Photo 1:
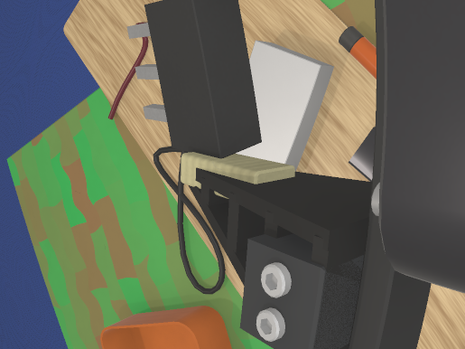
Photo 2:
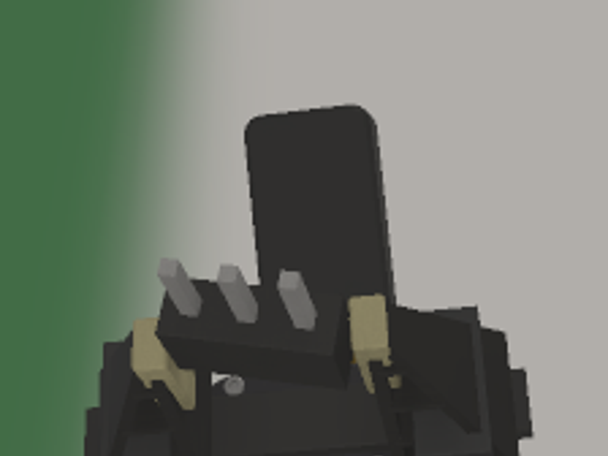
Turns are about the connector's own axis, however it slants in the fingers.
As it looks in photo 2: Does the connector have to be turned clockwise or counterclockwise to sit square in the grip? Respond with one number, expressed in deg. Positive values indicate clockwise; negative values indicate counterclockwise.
-13

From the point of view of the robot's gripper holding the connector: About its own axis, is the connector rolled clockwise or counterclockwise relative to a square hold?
counterclockwise

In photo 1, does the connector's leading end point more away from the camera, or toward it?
away

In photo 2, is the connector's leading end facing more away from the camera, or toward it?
toward
